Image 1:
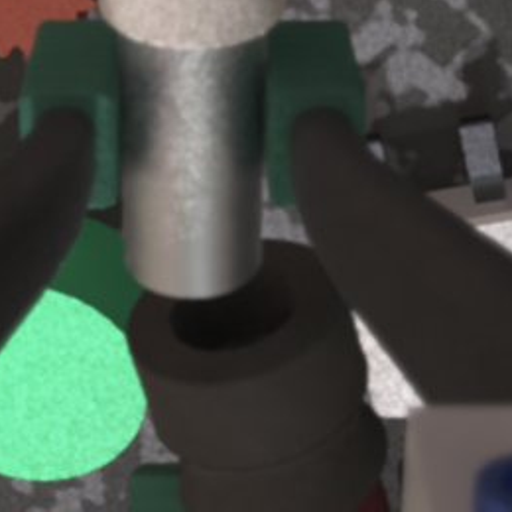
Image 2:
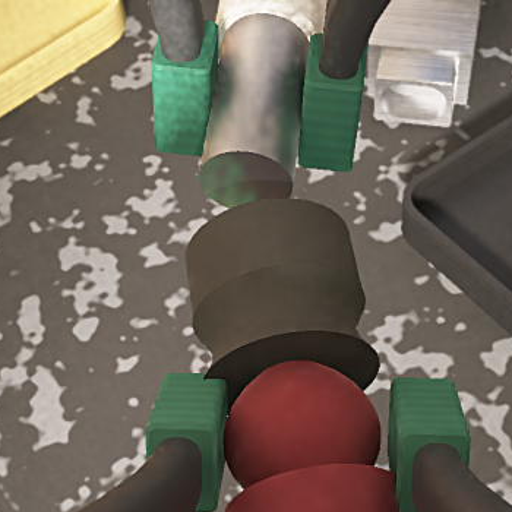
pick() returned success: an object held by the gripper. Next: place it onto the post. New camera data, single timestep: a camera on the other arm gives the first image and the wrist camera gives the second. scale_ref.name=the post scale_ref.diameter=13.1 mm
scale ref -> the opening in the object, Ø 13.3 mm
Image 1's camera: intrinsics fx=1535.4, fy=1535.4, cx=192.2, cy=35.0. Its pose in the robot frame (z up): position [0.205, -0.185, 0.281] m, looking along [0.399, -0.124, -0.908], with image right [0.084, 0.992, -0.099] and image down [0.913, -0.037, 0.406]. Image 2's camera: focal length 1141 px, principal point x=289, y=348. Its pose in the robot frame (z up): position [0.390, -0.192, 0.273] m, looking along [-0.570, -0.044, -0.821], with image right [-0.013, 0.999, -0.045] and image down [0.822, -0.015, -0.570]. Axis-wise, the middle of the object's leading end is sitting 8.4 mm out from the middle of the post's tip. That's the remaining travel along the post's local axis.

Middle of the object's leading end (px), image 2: x=267, y=248
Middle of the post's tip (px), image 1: x=192, y=255
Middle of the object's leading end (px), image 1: x=233, y=306
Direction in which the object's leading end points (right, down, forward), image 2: [-0.16, -0.85, 0.50]
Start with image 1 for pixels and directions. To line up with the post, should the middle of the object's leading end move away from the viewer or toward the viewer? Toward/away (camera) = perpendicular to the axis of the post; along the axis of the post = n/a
Toward
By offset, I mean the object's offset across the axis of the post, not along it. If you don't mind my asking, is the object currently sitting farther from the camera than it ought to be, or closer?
farther
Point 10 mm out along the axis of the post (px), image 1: x=192, y=339
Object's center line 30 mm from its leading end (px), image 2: x=303, y=445
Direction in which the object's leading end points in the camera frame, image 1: [-0.25, -0.86, -0.45]
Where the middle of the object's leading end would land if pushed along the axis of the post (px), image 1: x=234, y=236
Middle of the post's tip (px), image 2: x=245, y=182
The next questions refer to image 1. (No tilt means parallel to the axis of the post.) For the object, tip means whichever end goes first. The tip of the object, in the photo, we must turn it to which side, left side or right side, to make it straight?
right
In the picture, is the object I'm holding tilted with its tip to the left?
Yes
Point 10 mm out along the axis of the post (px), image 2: x=236, y=241
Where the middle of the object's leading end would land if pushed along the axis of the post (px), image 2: x=274, y=200
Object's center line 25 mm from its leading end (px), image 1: x=290, y=489
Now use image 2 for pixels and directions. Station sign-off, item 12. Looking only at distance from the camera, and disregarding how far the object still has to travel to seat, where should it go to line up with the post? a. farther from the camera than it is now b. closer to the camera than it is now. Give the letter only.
b
